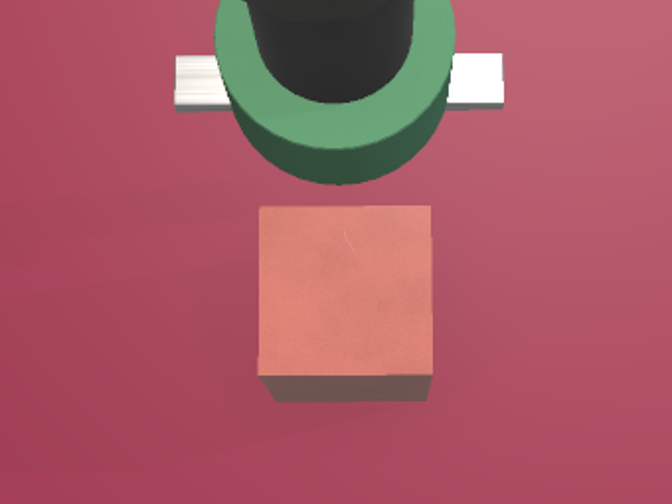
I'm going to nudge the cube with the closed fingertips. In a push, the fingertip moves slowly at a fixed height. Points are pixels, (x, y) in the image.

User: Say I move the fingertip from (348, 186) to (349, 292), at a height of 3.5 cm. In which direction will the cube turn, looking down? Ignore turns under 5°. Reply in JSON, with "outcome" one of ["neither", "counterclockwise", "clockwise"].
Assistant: {"outcome": "neither"}
